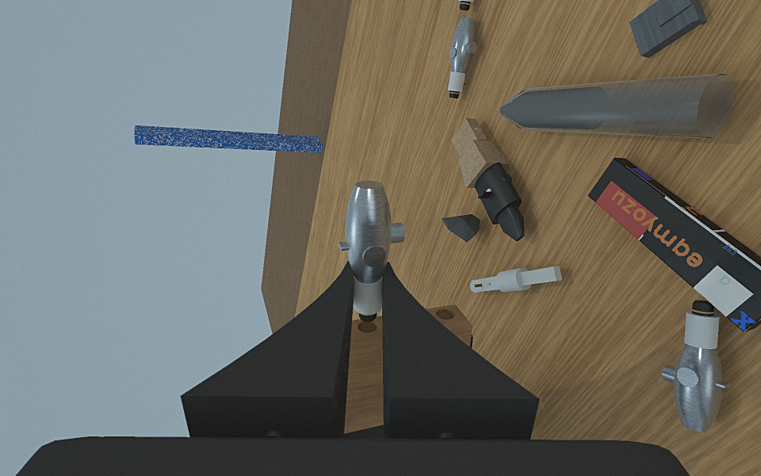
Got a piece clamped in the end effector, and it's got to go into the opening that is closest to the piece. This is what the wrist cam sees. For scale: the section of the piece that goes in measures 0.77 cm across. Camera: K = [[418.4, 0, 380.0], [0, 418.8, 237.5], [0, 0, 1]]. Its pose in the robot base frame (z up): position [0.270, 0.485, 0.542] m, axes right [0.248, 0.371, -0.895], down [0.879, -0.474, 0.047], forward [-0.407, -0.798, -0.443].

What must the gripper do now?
It's lined up and straight, so push it straight in.

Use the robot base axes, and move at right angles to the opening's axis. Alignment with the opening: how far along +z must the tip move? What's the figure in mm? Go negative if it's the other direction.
0.0

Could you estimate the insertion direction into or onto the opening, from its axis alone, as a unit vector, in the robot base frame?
[0.63, -0.77, -0.12]

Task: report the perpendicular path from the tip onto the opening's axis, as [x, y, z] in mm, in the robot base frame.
[0.0, 0.0, 0.0]

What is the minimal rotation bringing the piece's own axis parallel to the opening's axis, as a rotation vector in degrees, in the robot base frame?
[0, 0, 0]

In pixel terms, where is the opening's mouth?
(367, 326)

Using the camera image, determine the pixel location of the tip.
(367, 317)

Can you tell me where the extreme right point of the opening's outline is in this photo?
(377, 326)

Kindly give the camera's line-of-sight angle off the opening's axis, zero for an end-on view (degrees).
54

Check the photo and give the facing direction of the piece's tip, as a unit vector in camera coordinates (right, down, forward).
[-0.02, 0.91, 0.41]

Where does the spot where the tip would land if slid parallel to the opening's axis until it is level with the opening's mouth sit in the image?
(367, 326)
